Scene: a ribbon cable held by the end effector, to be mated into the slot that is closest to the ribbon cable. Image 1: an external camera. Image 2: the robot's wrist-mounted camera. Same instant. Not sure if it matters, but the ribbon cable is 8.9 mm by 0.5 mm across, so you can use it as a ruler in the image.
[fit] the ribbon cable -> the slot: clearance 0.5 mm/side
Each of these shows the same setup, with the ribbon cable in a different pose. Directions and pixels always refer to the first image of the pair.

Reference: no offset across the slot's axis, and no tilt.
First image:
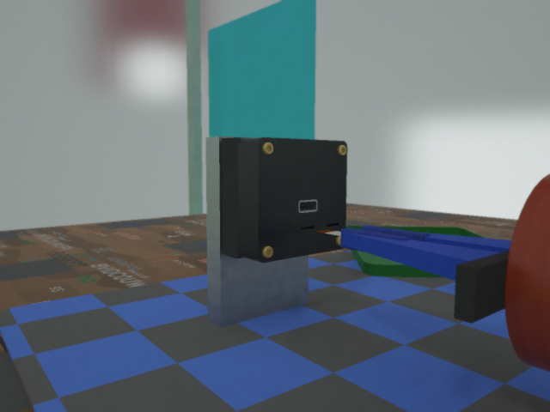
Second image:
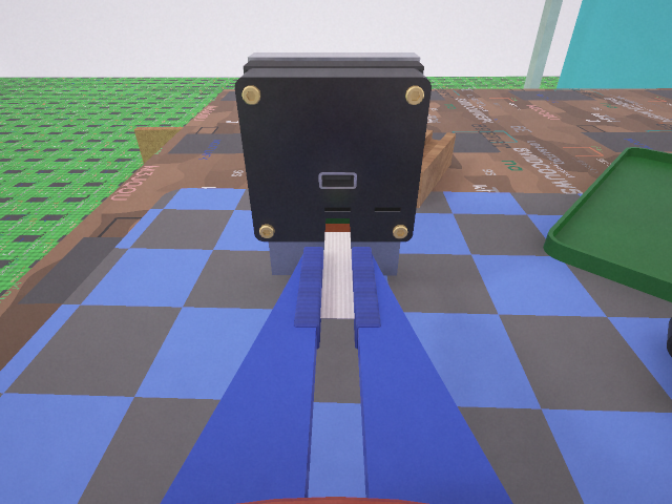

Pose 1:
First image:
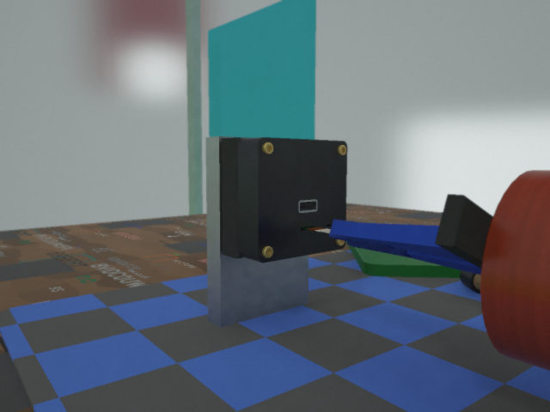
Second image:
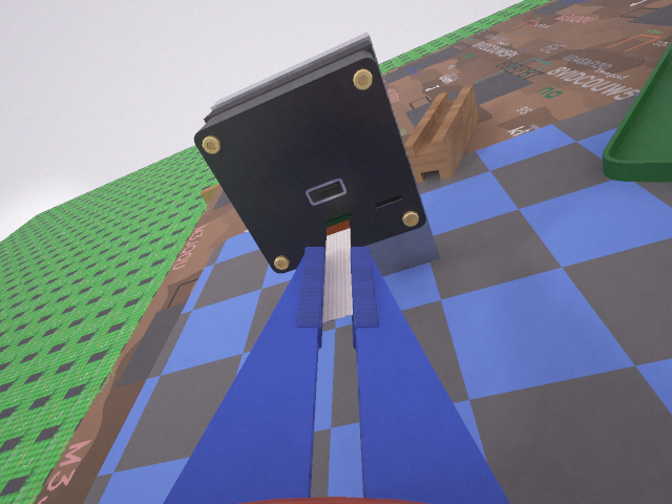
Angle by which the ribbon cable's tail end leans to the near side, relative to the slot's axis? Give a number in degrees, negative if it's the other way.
0
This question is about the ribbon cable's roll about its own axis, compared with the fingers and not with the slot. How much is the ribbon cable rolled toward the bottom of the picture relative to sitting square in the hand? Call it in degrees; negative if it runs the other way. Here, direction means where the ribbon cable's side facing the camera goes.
22
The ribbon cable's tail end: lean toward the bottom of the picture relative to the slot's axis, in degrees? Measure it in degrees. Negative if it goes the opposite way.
0

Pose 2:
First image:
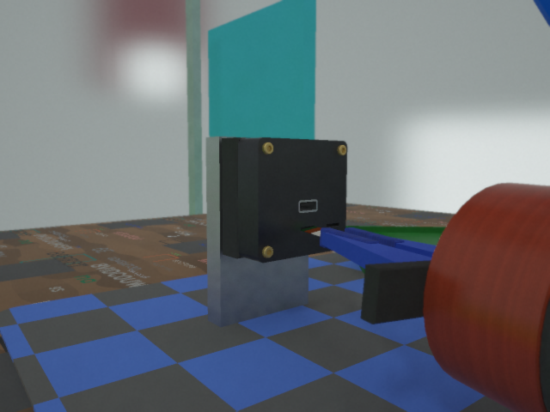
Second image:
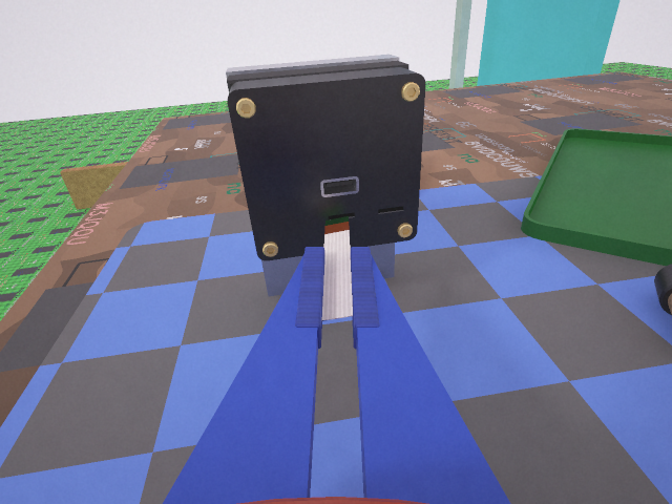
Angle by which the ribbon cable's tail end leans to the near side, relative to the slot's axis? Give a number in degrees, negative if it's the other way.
10
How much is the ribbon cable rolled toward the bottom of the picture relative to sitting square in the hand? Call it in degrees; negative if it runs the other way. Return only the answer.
13
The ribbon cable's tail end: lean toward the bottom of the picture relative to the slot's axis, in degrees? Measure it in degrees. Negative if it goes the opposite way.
4

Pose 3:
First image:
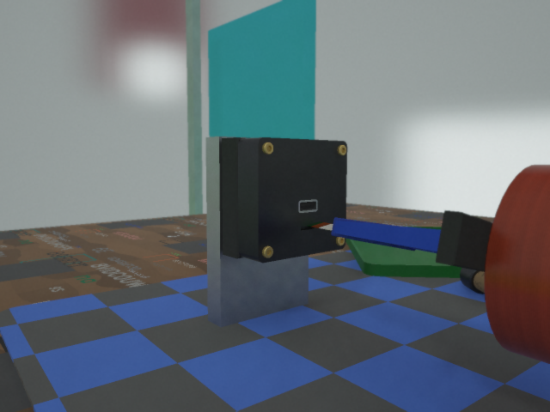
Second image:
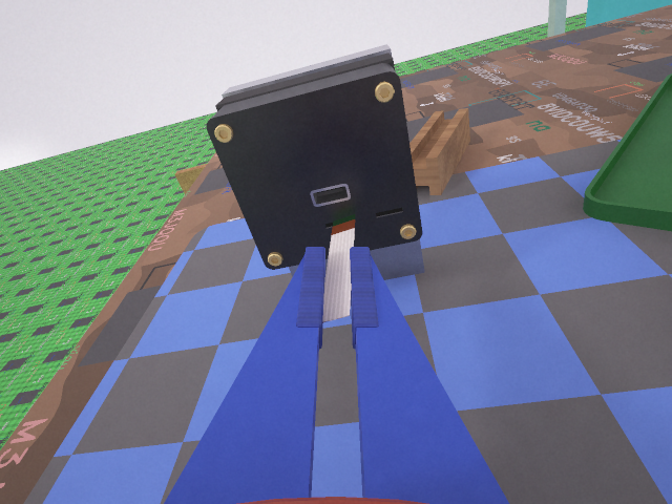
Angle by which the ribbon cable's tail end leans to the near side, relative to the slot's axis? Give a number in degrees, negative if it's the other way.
4
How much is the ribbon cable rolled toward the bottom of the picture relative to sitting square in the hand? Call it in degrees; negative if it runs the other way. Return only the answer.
23
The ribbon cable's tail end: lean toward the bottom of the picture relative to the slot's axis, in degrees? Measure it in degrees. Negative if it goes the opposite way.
1
